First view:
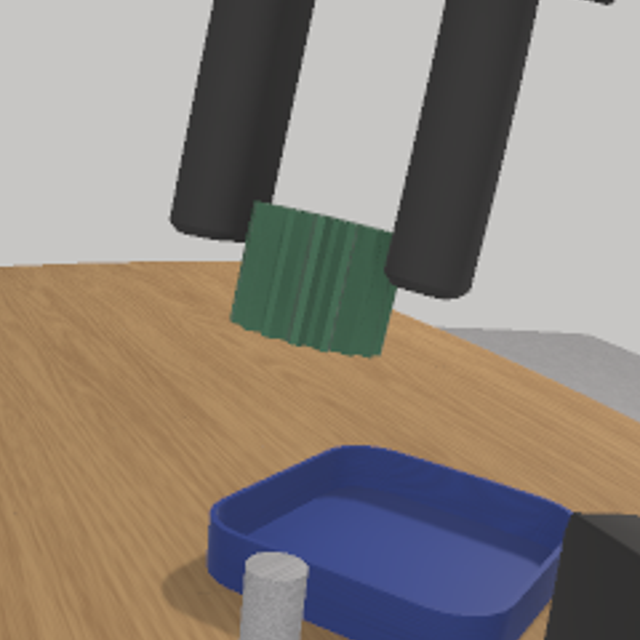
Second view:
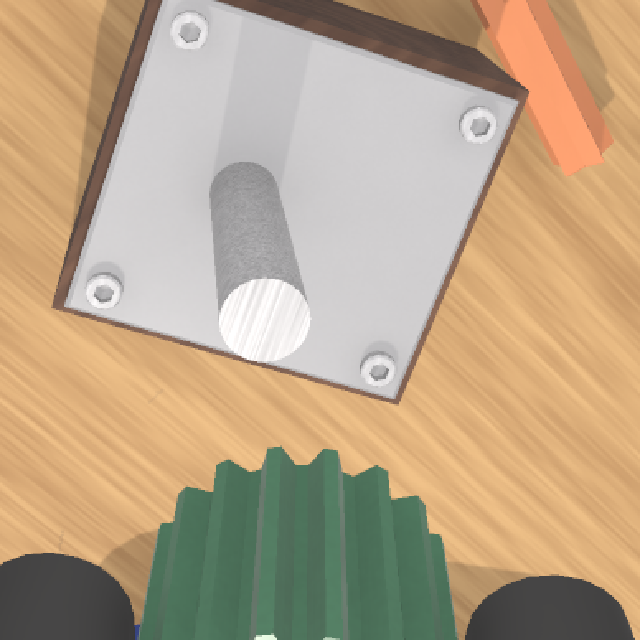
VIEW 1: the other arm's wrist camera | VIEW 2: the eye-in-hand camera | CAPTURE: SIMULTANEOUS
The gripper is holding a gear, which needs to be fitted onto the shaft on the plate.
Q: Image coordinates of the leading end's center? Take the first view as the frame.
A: [305, 335]

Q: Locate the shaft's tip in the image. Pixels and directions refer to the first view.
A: [276, 566]

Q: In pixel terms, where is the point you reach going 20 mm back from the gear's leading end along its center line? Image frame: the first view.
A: [331, 220]

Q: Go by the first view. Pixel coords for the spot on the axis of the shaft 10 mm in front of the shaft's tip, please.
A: [281, 515]

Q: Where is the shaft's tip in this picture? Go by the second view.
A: [264, 320]

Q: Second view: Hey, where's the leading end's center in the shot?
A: [299, 565]

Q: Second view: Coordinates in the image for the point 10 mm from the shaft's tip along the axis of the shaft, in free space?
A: [271, 358]

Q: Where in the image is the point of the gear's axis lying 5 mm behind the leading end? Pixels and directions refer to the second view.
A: [298, 608]

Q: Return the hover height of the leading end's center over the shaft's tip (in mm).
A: 42 mm

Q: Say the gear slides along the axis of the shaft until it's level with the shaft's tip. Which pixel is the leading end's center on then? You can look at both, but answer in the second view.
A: [265, 348]

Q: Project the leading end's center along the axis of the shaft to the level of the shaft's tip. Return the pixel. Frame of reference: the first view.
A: [284, 557]

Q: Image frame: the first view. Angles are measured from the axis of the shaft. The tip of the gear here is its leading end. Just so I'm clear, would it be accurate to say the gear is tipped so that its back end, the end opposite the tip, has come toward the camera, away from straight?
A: No

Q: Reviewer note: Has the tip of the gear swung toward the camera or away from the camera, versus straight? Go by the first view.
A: The tip has swung 3° toward the camera.

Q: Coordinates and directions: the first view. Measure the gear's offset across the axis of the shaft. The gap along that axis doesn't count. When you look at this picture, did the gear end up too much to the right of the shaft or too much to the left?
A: right

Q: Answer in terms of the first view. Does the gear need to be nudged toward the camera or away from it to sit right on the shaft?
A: Toward it

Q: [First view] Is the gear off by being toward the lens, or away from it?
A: Away from the lens, 4 mm.

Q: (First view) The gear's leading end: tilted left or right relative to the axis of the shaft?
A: Left

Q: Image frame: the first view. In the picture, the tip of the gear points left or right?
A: left
